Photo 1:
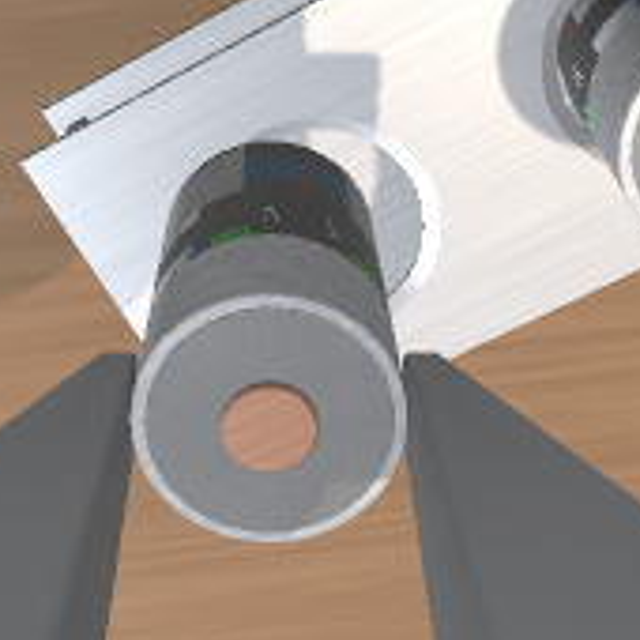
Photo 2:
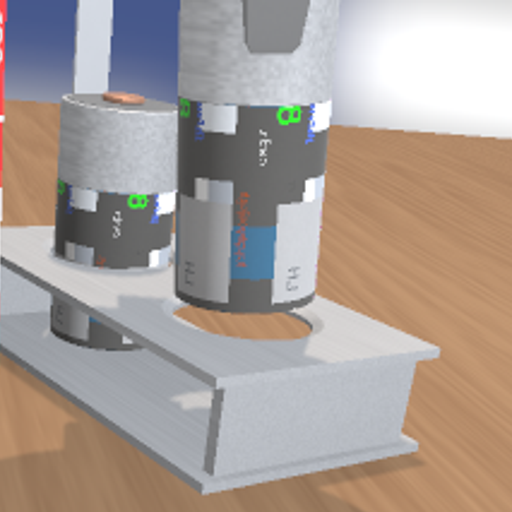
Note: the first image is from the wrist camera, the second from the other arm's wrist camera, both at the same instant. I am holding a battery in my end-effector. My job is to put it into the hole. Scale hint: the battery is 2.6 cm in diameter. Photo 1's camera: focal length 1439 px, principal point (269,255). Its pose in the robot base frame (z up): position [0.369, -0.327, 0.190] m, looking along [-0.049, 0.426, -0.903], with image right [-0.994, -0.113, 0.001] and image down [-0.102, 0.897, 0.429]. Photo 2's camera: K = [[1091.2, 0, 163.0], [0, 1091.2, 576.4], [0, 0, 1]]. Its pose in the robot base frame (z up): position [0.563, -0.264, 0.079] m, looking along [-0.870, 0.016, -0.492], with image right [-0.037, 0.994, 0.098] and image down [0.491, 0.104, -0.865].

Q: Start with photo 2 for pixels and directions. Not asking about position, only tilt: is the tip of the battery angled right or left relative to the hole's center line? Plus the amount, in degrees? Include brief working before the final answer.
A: Tip at (243,294)
30 mm back along its center line: (253,120)
If it were straight, that would be at (267,121)
The difference has a component of 14.3 px left
At about 5.83 px/mm, that's 14.3 / 5.83 = 2.5 mm
Its rear end leans asin(2.5 / 30) = 5° that way, so its tip points right
=> right, 5°

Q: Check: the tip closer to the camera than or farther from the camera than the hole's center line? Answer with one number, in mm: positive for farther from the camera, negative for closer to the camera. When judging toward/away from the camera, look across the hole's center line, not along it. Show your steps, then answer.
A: Photo 2: tip at (243,294), hole at (242,314)
Photo 1: tip at (269,239), hole at (319,232)
Let g be the gap along the axis, d the offset away from photo 2's camera, and s the offset to the right in photo 2
s ≈ -0.3 mm
In photo 2 it looks 3.5 mm out along the axis: 0.96 g + 0.27 d = 3.5
In photo 1 it looks -6.3 mm across the axis (right is positive): 0.97 d - 0.26 s = -6.3
Solving: g = 5.5 mm, d = -6.6 mm
=> -6.6
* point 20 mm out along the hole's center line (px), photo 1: (324,303)
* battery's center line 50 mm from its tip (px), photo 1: (269,423)
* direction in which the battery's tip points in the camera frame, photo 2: [-0.01, 0.87, 0.50]
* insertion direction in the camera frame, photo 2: [-0.10, 0.87, 0.49]
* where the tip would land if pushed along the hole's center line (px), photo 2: (240,323)
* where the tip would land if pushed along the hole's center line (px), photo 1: (269,221)
